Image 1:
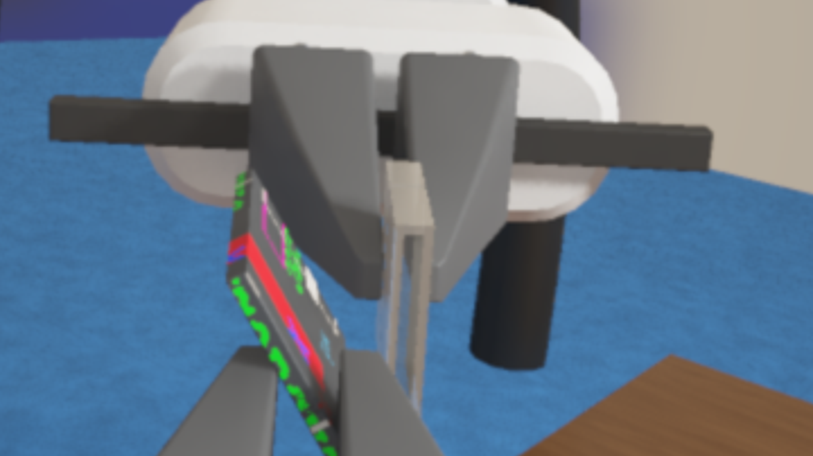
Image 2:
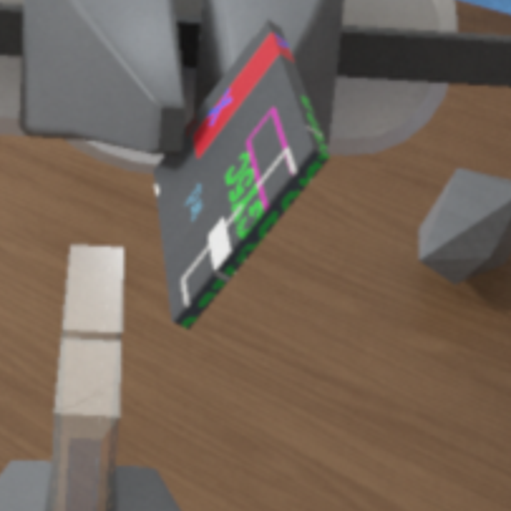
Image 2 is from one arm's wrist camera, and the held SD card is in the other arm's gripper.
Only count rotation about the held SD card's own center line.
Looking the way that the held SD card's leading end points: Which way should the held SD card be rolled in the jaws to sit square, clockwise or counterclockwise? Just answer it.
Clockwise
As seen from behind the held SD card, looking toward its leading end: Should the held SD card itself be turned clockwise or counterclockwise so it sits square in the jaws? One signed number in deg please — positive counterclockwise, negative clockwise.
-30
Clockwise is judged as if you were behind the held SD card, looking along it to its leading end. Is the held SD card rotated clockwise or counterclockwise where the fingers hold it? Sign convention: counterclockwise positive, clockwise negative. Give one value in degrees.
30
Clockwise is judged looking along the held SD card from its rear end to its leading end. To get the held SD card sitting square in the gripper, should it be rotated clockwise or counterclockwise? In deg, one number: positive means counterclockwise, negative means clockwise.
-30
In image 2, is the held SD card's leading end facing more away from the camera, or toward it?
Toward
